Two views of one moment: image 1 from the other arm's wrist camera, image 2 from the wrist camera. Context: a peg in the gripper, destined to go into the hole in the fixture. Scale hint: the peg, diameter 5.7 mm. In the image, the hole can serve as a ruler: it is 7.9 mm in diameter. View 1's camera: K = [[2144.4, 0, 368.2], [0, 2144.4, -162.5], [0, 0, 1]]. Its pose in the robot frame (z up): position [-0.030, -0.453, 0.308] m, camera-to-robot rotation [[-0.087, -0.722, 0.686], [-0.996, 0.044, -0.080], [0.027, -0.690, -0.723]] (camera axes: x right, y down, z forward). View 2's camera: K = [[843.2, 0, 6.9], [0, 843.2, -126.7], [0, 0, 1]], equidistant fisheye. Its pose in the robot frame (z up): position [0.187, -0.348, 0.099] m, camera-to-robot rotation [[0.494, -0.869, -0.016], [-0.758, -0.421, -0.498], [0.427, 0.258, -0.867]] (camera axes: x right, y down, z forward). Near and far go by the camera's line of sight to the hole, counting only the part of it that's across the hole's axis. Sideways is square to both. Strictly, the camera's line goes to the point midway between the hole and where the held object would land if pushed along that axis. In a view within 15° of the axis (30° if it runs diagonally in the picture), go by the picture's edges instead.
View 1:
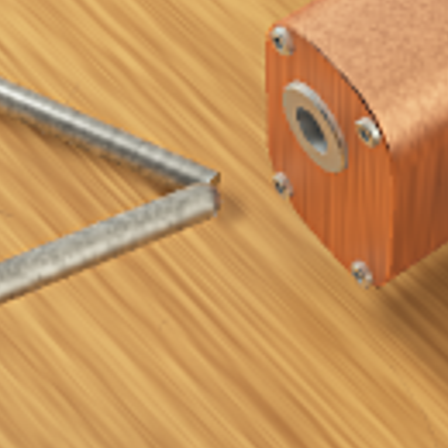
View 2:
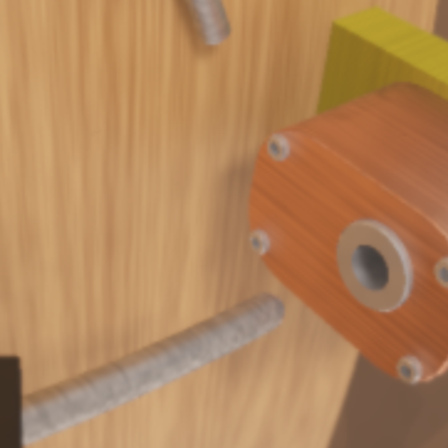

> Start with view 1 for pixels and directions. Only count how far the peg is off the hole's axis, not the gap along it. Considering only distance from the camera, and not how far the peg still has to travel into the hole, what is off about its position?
It is too far from the camera
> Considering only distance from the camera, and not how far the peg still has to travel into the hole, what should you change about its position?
Move it closer to the camera
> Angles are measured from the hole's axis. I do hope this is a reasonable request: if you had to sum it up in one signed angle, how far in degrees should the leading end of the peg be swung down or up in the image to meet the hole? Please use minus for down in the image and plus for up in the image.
+9°
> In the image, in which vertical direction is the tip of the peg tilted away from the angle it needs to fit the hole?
Down
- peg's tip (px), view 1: (218,194)
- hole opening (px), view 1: (311,130)
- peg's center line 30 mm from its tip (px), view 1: (32,270)
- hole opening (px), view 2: (369,268)
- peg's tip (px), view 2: (277,305)
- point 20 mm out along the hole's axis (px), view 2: (271,321)
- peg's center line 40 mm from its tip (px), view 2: (41,413)
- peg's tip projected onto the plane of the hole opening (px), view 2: (360,260)
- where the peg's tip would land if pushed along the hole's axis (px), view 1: (311,137)
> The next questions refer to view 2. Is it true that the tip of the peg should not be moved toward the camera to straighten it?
No
